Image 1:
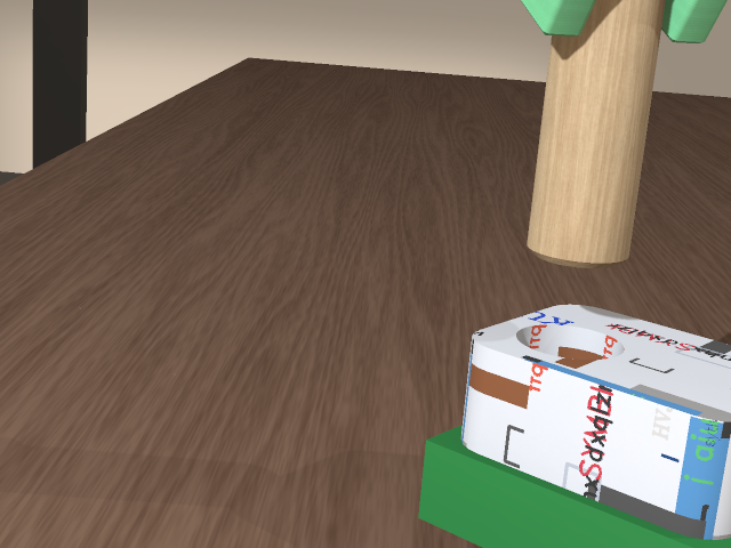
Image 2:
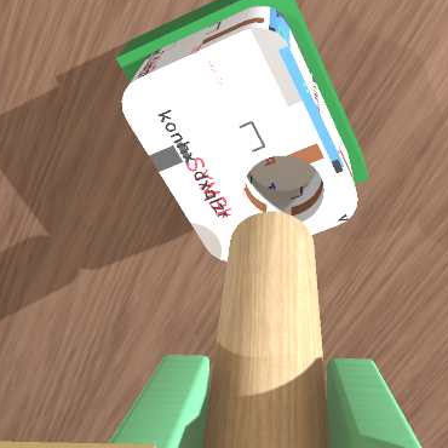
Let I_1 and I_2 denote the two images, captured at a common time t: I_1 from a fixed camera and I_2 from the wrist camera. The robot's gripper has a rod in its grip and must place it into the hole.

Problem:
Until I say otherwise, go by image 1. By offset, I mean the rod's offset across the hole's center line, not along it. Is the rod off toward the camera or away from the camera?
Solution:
away from the camera
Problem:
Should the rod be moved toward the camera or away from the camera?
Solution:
toward the camera
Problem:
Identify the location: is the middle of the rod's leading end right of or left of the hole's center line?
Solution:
Left
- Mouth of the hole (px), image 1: (569,341)
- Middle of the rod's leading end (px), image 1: (576,257)
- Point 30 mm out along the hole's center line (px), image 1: (585,224)
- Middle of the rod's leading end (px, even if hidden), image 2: (271,243)
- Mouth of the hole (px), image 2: (283,191)
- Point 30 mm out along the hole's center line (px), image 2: (283,245)
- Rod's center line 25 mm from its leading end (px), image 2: (270,298)
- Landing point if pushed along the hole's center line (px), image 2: (272,208)
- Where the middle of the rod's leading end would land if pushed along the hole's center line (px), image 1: (566,332)
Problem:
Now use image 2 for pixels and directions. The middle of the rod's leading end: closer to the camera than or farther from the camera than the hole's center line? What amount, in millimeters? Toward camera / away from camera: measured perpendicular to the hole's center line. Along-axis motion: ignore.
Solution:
7 mm farther
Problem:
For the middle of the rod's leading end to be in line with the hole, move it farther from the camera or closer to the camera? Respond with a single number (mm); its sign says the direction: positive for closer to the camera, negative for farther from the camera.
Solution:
7
